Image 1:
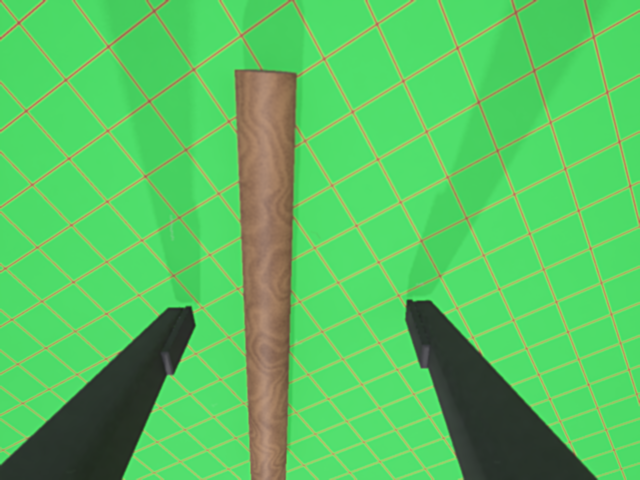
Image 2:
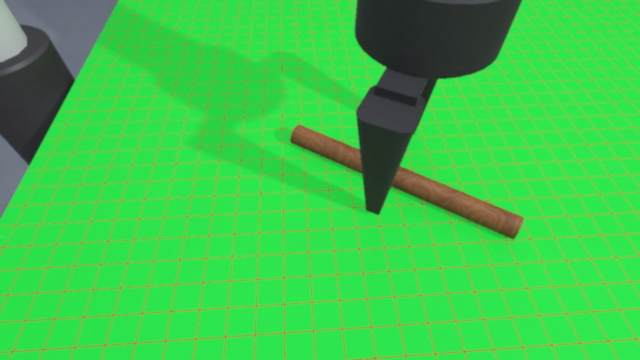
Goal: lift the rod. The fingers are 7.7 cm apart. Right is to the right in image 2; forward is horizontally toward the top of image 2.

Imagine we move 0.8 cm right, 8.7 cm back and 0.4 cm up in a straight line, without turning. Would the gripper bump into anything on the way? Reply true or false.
true
